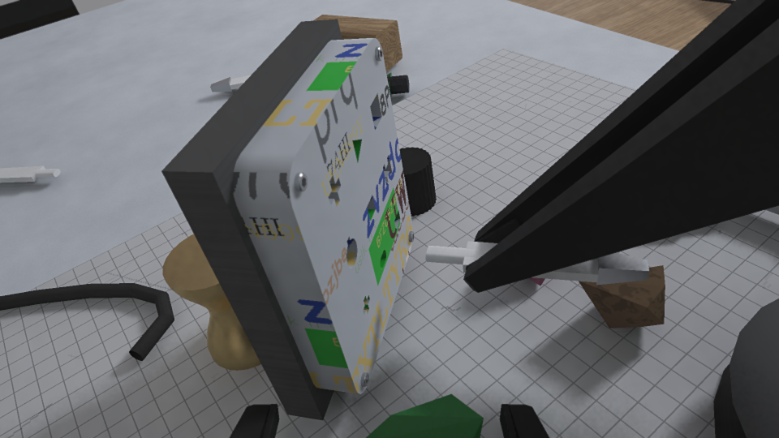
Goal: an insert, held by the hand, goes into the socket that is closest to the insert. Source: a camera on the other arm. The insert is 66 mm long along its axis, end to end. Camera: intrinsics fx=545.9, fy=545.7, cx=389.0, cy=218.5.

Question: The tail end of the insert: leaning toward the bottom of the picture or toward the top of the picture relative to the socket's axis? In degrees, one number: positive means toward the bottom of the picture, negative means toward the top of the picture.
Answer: 1

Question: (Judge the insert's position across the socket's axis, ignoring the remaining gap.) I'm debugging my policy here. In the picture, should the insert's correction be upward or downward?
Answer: Downward

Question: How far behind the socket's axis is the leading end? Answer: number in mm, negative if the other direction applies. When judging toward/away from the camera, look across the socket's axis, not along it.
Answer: 2

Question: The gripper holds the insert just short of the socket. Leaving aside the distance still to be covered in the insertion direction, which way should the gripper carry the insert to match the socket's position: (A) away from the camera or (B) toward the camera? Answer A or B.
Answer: B

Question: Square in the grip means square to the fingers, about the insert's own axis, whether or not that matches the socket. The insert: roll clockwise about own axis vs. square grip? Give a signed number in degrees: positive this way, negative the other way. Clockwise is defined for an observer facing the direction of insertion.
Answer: -9

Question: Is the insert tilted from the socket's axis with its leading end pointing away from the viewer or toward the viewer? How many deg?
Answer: 1° toward
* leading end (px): (427,253)
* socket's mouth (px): (383,259)
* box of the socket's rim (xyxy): [380, 249, 386, 268]
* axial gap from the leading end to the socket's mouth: 14 mm
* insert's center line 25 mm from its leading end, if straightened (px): (505,258)
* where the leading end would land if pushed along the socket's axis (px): (385,251)
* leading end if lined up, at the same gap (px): (425,262)
